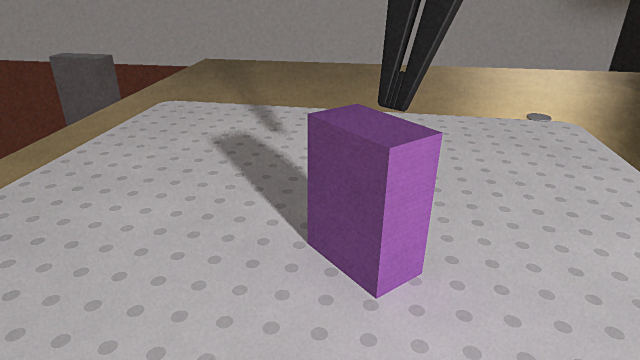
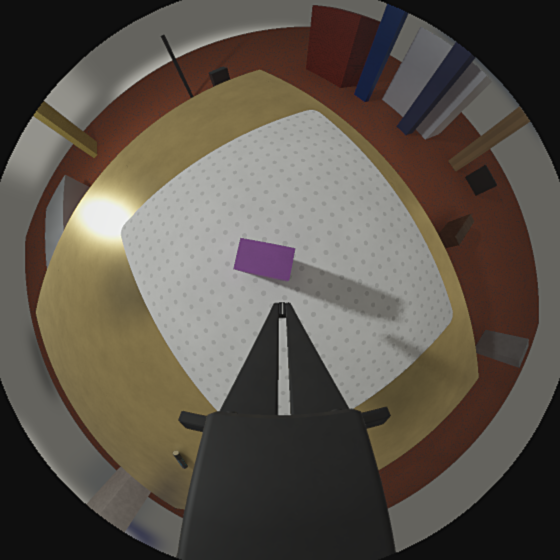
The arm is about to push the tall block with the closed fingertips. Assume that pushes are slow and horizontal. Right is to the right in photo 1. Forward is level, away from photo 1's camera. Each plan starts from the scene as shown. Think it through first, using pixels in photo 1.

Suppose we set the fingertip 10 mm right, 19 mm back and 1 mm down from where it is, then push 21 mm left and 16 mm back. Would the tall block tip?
Center of mass: (366, 195)
Path: (420, 123) to (376, 135)
The push is 58 mm up, and the edge of the base is 14 mm past the center of mass.
Tipping takes table friction over about 0.2, and most tables have more.
Answer: Yes.

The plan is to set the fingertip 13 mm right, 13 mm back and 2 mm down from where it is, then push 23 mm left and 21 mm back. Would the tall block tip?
Center of mass: (366, 195)
Path: (424, 122) to (380, 137)
The push is 57 mm up, and the edge of the base is 14 mm past the center of mass.
Tipping takes table friction over about 0.2, and most tables have more.
Answer: Yes.

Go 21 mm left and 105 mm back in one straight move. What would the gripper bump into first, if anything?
Path of the gripper's tip: (391, 108) to (372, 224)
Height above the table: 59 mm to 59 mm
After 24 mm, a finger hits the tall block at (374, 116).
Answer: The tall block
